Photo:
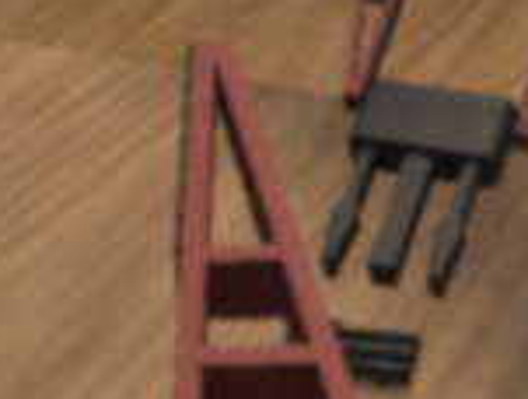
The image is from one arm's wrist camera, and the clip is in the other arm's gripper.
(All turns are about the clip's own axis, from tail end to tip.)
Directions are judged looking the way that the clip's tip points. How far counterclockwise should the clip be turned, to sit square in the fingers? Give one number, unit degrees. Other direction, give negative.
7
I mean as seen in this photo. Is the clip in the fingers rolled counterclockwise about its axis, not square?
yes
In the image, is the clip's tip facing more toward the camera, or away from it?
toward
